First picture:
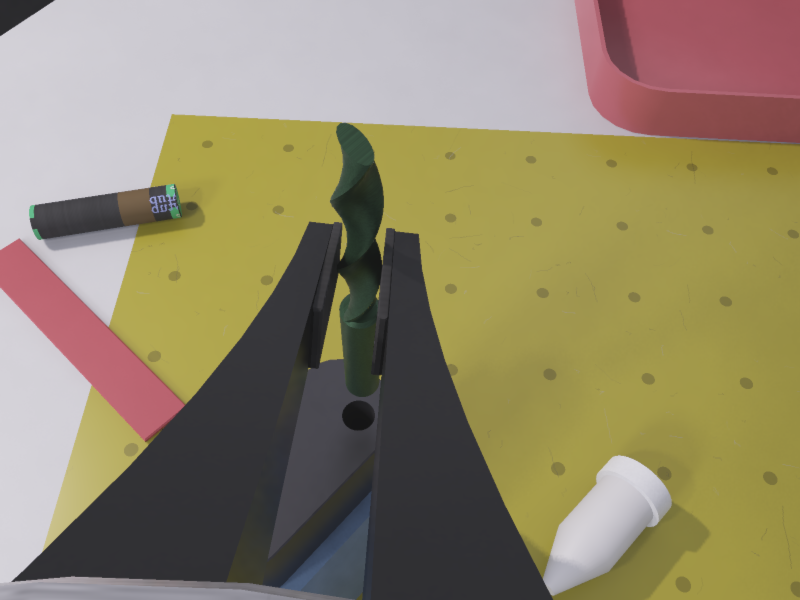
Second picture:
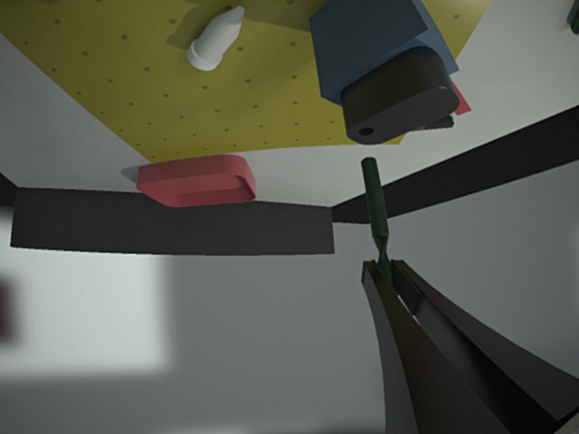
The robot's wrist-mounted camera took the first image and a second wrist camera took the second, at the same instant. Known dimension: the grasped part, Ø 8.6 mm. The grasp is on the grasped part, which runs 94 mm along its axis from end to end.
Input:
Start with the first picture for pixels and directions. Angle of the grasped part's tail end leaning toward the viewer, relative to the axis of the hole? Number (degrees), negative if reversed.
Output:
7
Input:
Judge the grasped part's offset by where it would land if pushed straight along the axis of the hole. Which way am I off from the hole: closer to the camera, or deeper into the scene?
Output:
Deeper into the scene.
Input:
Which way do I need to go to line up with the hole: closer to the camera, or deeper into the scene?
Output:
Closer to the camera.
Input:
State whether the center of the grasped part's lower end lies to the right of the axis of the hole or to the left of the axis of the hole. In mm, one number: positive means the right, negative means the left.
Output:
1
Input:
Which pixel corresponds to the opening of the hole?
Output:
[358, 415]
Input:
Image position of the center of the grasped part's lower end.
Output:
[362, 382]
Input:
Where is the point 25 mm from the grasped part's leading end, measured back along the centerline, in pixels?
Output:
[361, 342]
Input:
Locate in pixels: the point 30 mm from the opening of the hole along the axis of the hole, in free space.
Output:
[356, 361]
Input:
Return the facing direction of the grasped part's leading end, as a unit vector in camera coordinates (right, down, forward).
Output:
[-0.03, 0.45, 0.89]
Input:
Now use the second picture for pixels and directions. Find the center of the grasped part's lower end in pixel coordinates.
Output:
[368, 160]
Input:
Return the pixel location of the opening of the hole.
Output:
[366, 131]
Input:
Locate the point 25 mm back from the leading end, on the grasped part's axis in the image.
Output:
[376, 203]
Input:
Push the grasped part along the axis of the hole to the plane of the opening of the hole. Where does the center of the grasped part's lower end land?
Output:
[363, 133]
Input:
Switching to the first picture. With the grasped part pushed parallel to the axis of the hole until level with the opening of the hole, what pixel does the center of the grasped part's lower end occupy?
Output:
[363, 410]
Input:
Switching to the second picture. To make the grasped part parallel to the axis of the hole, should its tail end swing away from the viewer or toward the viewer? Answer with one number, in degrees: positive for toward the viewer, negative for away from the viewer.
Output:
-7
